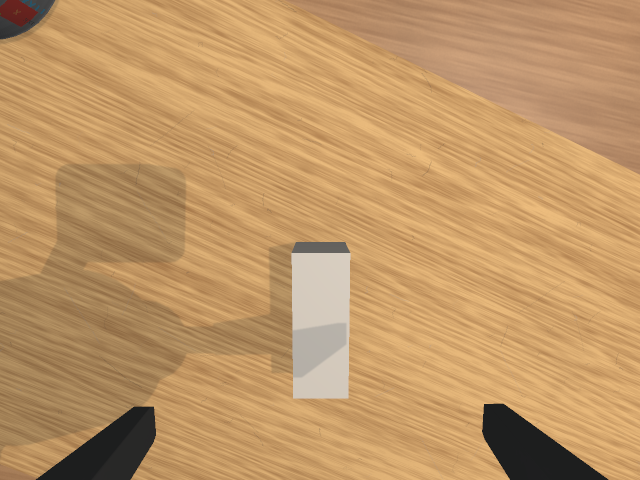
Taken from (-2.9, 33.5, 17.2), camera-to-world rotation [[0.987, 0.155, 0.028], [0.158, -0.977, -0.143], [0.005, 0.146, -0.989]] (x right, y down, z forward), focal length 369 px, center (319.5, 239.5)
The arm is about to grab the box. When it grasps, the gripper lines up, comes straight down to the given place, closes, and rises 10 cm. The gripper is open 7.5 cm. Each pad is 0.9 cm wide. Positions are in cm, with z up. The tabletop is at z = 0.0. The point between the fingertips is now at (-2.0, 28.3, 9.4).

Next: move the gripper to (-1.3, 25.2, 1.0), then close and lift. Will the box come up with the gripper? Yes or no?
Yes
